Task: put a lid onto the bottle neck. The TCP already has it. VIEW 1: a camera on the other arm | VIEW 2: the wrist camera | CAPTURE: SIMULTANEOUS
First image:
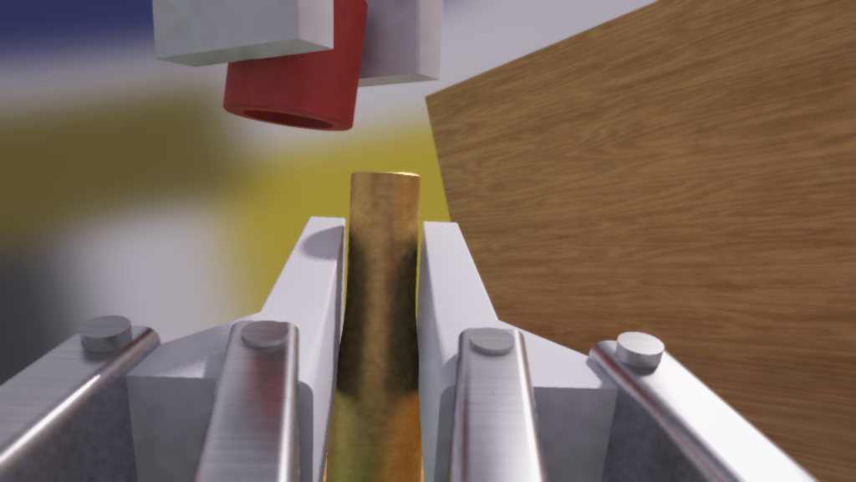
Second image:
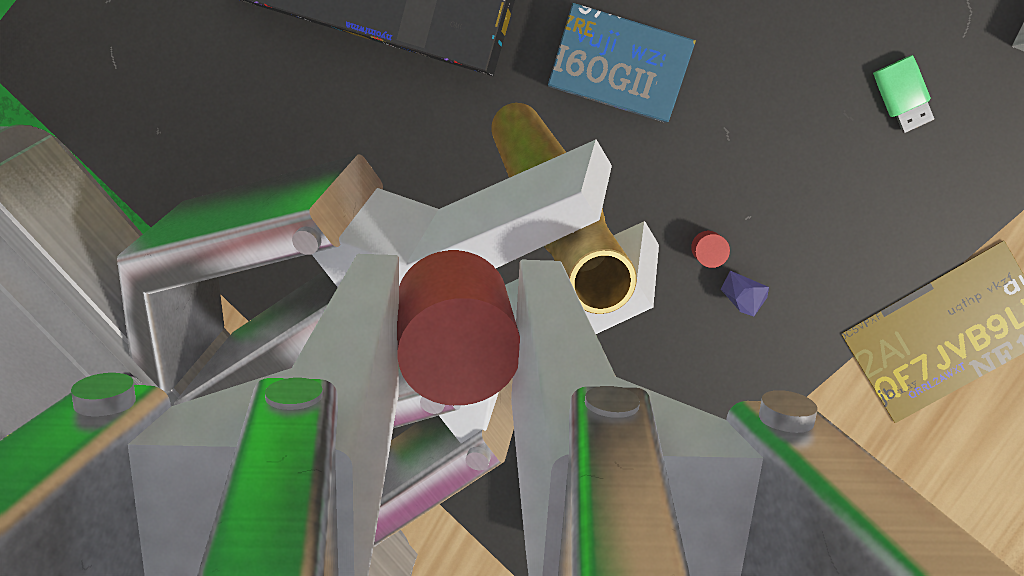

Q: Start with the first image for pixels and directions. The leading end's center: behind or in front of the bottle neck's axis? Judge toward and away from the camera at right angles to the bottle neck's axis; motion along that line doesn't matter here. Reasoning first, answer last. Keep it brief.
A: The first image: leading end at (288, 119), bottle neck at (385, 174)
The second image: leading end at (451, 299), bottle neck at (602, 282)
Let g be the gap along the axis, d the offset away from the first image's camera, and s the offset to the right in the first image
s ≈ -13.4 mm
In the first image it looks 6.1 mm out along the axis: 1.0 g - 0.07 d = 6.1
In the second image it looks -19.9 mm across the axis (right is positive): 0.99 d + 0.12 s = -19.9
Solving: g = 4.8 mm, d = -18.5 mm
So: in front

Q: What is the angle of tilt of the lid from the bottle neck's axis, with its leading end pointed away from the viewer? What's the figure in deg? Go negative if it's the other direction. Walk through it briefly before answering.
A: Leading end at (288, 119)
10 mm back along its center line: (298, 38)
If it were straight, that would be at (291, 37)
The difference has a component of 0.4 px toward the viewer
At about 2.22 px/mm, that's 0.4 / 2.22 = 0.2 mm
Its rear end leans asin(0.2 / 10) = 1° that way, so its leading end points away from the viewer
So: +1

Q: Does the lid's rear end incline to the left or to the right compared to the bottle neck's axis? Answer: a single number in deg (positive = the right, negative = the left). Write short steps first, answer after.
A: Leading end at (288, 119)
10 mm back along its center line: (298, 38)
If it were straight, that would be at (291, 37)
The difference has a component of 7.2 px to the right
At about 8.3 px/mm, that's 7.2 / 8.3 = 0.9 mm
Its rear end leans asin(0.9 / 10) = 5° that way, so its leading end points to the left
So: +5
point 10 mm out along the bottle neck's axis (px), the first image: (388, 108)
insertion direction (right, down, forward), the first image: [-0.04, 1.00, 0.02]
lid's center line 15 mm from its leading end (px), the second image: (460, 353)
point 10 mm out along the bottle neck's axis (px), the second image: (617, 308)
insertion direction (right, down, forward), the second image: [-0.10, -0.37, 0.93]
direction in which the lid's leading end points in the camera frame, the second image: [-0.14, -0.44, 0.89]
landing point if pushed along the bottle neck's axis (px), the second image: (450, 287)
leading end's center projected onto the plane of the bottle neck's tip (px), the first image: (287, 158)
